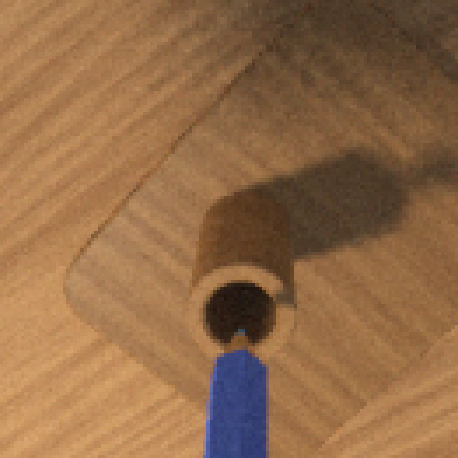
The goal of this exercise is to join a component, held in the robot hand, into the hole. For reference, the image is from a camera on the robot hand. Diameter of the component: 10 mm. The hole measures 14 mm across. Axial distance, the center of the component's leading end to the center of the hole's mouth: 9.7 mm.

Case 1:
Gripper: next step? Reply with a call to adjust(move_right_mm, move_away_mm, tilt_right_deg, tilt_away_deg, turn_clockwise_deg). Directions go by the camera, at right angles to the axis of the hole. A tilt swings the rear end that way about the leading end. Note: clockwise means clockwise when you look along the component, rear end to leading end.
adjust(0.0, 0.8, 0, 0, 0)
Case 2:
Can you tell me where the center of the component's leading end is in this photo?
(240, 330)
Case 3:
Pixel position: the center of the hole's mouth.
(241, 316)
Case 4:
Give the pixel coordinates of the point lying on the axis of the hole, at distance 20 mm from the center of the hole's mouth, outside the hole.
(239, 355)
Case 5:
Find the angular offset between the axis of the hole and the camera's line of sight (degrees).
21
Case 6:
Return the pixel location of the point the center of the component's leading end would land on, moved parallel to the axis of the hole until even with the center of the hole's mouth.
(241, 312)
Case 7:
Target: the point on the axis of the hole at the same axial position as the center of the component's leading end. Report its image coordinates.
(240, 334)
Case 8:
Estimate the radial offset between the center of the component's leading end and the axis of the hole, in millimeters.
0.8
